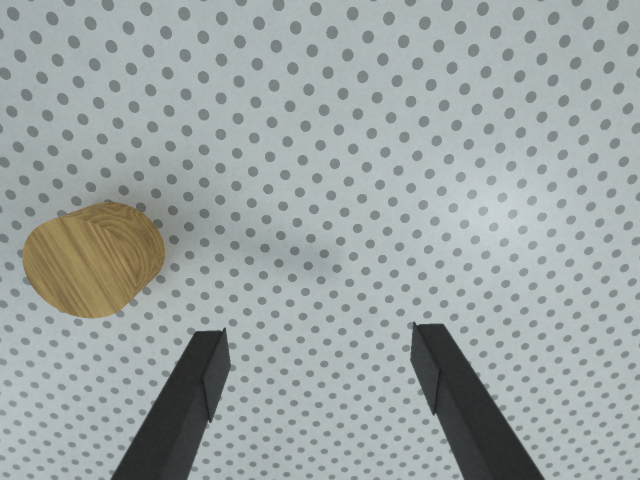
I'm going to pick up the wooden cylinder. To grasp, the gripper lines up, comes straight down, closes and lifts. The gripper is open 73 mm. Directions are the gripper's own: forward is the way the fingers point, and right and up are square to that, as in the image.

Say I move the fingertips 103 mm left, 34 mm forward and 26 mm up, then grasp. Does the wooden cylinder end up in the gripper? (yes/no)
yes

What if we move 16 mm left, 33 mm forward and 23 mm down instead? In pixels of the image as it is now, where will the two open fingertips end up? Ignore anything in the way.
[217, 346] and [359, 341]

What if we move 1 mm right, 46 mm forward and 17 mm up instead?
[248, 261] and [391, 257]

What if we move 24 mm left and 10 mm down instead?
[172, 368] and [351, 362]

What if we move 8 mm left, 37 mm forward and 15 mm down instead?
[233, 326] and [374, 322]

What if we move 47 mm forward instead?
[250, 291] and [387, 287]

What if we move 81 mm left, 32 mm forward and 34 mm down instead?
[94, 367] and [235, 363]

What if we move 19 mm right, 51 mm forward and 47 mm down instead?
[290, 359] and [414, 355]
